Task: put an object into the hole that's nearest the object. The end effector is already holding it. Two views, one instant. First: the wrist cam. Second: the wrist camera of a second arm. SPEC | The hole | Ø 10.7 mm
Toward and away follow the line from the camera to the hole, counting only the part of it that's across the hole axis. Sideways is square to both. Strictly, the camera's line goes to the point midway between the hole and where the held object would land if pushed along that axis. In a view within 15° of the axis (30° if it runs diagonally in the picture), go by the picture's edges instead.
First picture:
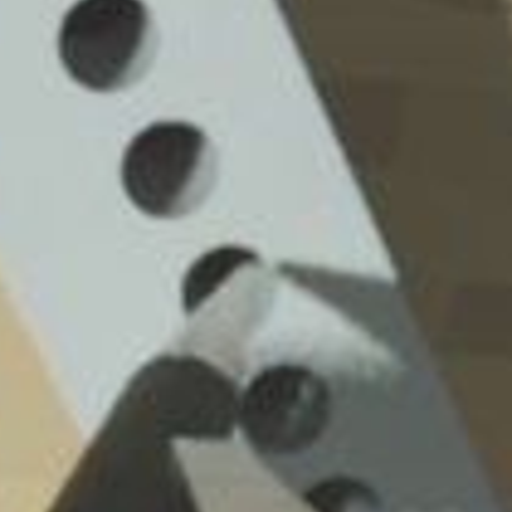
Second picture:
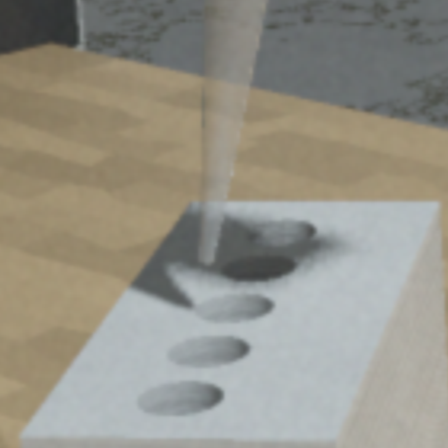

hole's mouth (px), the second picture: (234, 308)
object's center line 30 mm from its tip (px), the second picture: (229, 52)
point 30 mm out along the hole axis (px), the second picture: (218, 92)
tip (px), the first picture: (247, 273)
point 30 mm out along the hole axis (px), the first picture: (264, 369)
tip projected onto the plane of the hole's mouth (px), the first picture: (238, 256)
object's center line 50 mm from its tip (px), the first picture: (179, 410)

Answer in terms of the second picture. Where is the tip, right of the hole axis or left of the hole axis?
left

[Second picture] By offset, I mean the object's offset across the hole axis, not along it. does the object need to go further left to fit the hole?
no

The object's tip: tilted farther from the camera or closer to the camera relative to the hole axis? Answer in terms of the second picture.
farther
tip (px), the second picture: (206, 260)
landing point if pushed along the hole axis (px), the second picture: (210, 316)
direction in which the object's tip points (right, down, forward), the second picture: [-0.14, 0.91, 0.40]

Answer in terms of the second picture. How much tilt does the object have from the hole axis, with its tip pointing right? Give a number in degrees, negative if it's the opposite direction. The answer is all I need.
-9.5

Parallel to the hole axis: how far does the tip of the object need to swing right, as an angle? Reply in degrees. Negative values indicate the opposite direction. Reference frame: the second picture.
9.5

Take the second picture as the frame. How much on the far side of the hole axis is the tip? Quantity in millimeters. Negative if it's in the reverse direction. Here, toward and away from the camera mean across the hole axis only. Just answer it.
-2.3

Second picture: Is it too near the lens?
Yes
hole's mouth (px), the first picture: (228, 292)

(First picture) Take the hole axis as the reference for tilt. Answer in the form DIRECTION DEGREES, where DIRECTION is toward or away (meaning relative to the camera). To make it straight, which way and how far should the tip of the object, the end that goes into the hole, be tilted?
toward 6.8

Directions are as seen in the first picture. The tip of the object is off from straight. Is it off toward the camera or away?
away
